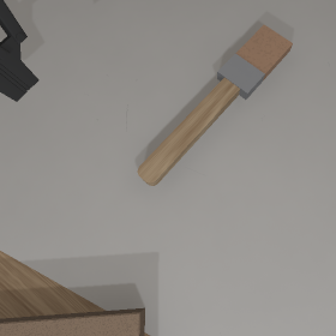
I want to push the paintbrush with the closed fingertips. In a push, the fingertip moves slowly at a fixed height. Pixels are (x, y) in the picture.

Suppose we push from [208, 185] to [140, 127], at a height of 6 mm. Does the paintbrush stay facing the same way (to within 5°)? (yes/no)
no
